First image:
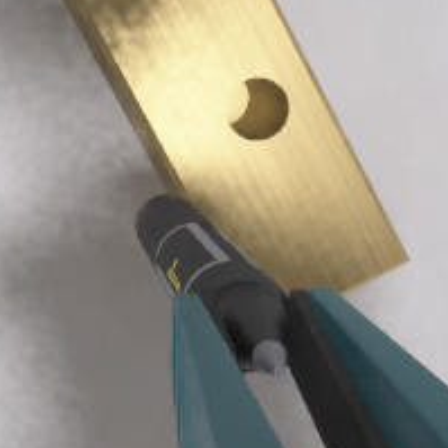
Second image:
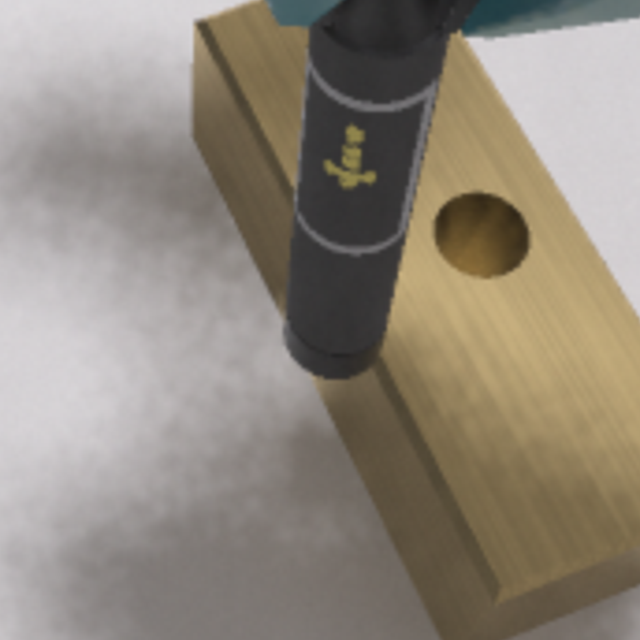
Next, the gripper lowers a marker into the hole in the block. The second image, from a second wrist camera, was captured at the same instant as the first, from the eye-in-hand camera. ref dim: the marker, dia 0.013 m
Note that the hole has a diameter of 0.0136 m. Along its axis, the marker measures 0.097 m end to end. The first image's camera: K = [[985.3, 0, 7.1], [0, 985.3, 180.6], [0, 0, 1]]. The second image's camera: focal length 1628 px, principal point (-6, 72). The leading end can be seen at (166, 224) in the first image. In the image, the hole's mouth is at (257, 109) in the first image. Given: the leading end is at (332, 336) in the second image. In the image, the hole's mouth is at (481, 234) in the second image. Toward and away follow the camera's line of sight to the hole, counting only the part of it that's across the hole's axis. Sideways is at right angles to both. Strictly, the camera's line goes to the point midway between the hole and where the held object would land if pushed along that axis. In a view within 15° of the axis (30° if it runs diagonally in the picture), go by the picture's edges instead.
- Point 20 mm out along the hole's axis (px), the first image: (282, 117)
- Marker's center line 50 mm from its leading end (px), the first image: (206, 276)
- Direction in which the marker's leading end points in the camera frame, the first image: [0.04, -0.12, 0.99]
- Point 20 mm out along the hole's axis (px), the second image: (506, 170)
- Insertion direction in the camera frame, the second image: [0.09, 0.51, 0.86]
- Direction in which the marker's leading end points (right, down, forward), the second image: [0.11, 0.54, 0.84]
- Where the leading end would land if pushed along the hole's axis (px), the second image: (325, 367)
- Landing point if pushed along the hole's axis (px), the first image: (158, 214)
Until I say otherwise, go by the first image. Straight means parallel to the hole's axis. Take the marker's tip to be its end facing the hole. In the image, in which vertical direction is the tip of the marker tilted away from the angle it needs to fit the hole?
Down
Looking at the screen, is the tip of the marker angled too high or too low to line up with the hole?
Too low
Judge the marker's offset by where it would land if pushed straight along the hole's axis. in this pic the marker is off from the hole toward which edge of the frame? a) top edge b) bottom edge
b
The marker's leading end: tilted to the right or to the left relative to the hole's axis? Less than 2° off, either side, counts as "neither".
neither
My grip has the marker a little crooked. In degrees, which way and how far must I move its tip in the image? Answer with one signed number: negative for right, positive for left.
1.6°
